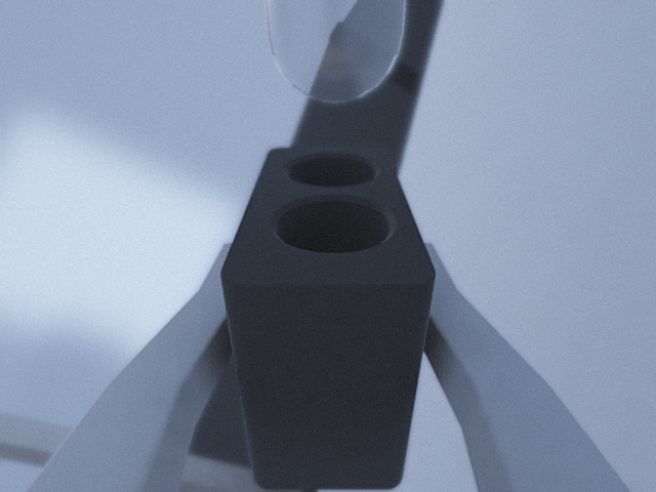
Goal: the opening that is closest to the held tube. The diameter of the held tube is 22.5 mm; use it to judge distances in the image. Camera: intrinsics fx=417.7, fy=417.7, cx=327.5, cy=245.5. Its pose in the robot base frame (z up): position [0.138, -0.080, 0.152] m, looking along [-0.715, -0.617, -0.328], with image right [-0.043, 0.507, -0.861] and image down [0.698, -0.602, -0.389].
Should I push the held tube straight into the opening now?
Yes. It's lined up and straight, so push it straight in.
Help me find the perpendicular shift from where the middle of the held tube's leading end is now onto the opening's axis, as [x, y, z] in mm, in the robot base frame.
[0.0, -0.1, 0.1]
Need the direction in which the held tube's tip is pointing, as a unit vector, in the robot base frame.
[0.23, -0.83, -0.51]
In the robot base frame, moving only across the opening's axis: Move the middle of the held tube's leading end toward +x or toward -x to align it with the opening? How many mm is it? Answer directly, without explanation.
0.0 mm
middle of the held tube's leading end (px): (334, 100)
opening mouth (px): (332, 220)
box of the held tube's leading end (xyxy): [322, 98, 347, 103]
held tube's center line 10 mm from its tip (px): (334, 38)
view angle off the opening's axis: 63°
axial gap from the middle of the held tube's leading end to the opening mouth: 24.1 mm
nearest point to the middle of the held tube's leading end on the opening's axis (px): (333, 100)
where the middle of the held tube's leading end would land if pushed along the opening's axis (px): (333, 220)
